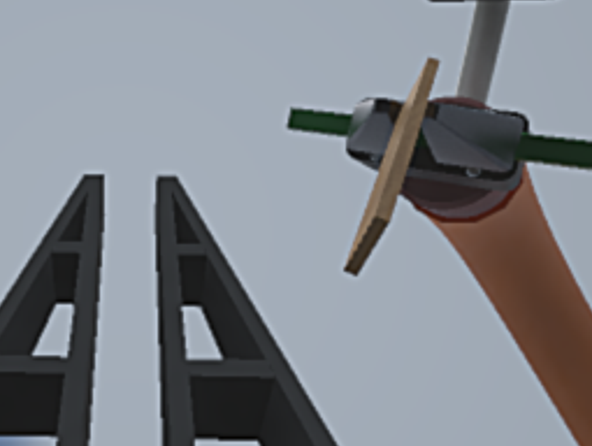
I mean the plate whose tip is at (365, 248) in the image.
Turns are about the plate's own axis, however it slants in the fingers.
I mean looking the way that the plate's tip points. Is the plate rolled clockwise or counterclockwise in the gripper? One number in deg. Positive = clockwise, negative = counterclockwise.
-19

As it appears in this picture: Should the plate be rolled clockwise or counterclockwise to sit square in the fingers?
counterclockwise

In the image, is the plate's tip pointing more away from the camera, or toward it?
toward

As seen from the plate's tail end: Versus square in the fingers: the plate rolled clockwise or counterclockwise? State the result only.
counterclockwise

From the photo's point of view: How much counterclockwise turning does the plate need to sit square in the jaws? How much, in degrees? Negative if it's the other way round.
19
